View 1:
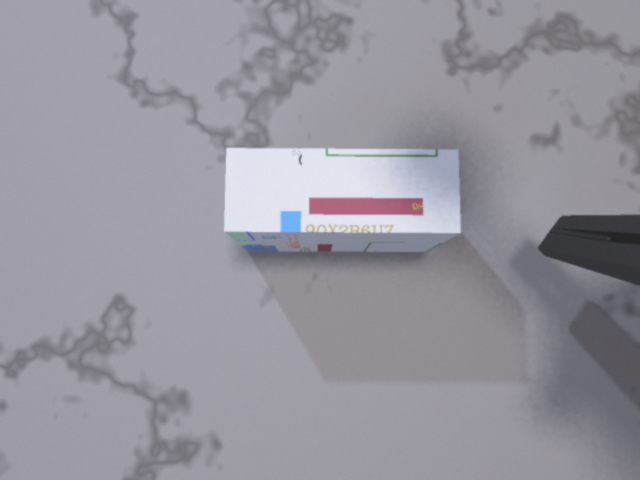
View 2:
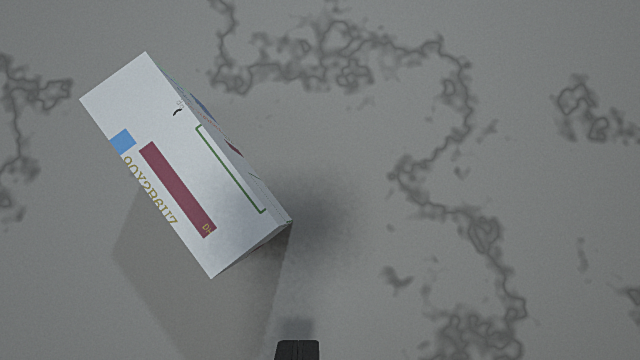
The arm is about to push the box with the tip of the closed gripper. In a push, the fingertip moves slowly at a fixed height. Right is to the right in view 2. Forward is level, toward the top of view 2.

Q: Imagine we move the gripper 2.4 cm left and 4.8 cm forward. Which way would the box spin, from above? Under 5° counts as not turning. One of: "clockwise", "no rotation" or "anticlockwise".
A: no rotation

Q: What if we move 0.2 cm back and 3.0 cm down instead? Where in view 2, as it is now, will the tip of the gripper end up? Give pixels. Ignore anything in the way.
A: (302, 324)

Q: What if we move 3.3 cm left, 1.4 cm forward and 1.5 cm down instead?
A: (233, 300)

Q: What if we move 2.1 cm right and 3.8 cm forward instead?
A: (347, 253)
